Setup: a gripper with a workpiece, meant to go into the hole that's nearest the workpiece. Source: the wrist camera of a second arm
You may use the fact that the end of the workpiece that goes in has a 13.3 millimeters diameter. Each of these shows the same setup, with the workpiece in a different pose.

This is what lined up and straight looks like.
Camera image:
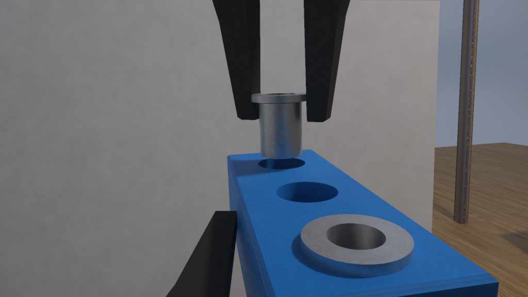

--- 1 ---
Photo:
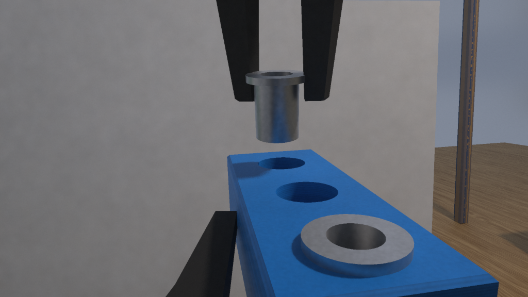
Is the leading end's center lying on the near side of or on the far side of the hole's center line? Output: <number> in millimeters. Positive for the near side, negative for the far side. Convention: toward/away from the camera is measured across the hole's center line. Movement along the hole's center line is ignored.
2.5
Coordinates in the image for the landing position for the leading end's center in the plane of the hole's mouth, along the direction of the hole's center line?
(278, 165)

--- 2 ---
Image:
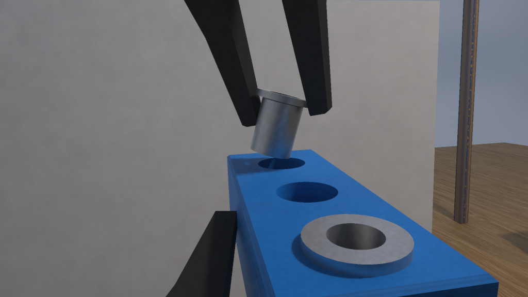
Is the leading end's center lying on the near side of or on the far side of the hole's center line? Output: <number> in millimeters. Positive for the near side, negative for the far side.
-1.7
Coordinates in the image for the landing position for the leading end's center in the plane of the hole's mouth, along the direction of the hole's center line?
(270, 161)

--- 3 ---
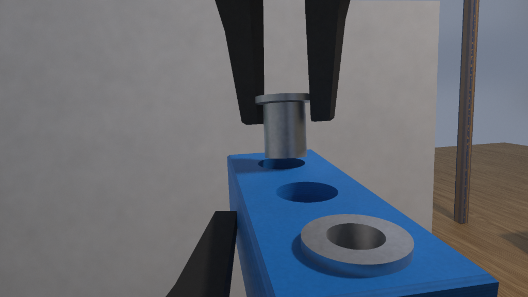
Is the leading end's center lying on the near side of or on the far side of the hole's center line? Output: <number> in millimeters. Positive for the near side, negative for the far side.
1.5
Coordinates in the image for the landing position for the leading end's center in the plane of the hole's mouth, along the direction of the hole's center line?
(286, 164)

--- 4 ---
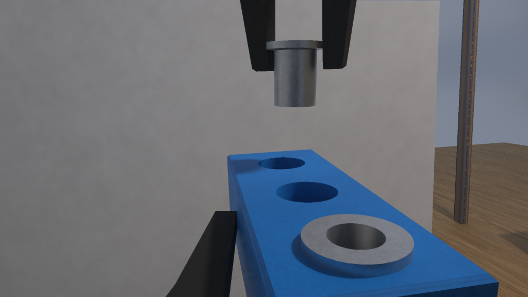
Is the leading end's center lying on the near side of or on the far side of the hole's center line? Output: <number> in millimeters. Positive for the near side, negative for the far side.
-2.7
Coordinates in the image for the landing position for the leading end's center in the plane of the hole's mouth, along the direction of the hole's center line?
(295, 160)

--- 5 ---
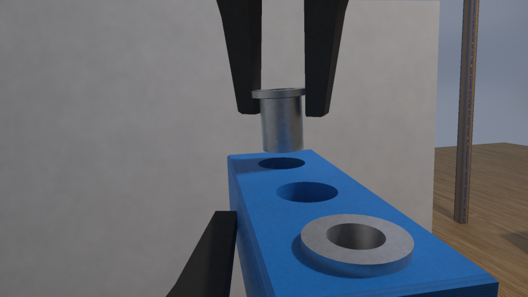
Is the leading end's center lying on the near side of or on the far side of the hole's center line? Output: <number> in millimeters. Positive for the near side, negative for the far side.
-2.1
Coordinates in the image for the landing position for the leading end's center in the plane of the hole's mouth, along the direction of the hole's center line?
(283, 161)

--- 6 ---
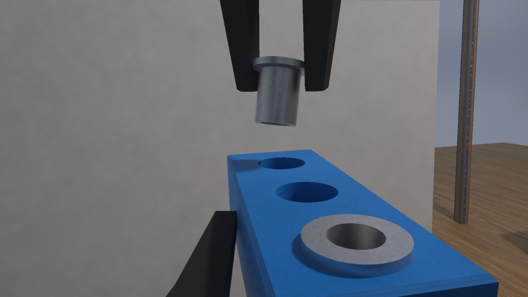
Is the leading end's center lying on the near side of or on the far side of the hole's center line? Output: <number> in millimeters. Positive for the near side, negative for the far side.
-1.0
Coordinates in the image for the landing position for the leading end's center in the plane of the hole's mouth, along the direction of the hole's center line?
(276, 162)

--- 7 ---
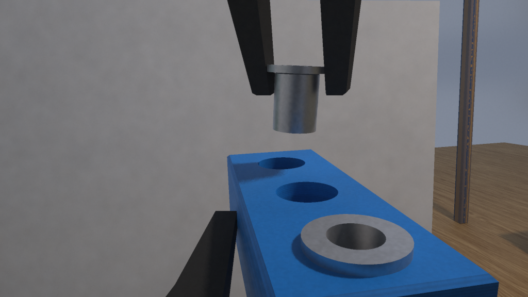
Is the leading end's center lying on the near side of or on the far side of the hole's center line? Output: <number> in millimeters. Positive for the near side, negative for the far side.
2.5
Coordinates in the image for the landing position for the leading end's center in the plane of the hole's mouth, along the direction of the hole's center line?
(294, 164)
